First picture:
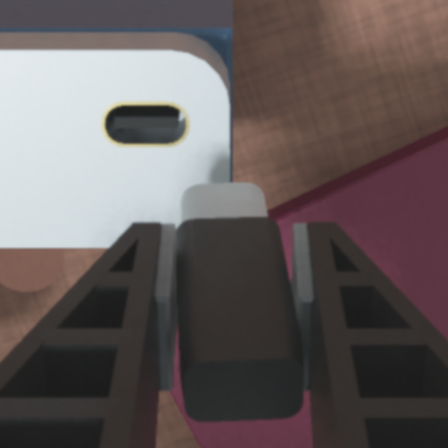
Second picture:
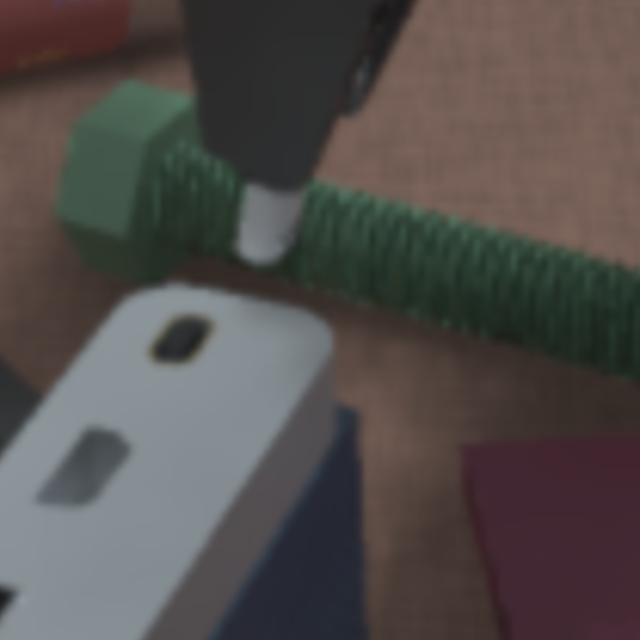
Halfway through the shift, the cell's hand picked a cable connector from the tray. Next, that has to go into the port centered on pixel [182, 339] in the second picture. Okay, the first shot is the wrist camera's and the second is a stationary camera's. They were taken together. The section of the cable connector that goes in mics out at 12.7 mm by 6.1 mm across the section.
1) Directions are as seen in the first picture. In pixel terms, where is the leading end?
(222, 200)

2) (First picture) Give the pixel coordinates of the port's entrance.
(145, 124)

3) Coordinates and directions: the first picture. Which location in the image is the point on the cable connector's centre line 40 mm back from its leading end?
(242, 375)

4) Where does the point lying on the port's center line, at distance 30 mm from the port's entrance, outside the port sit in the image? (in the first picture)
(127, 189)

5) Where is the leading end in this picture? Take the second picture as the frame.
(266, 241)

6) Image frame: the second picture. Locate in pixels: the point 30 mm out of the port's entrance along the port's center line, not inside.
(171, 153)

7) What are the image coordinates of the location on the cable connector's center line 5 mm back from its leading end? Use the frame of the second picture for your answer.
(272, 211)

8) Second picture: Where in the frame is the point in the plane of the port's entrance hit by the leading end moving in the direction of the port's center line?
(269, 307)

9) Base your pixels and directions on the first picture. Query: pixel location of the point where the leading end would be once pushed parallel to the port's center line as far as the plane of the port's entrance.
(223, 176)

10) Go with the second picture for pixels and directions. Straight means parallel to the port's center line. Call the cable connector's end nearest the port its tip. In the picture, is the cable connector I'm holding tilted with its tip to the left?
Yes

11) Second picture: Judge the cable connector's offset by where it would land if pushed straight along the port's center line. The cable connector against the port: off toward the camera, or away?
away

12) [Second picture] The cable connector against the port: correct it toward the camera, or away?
toward the camera
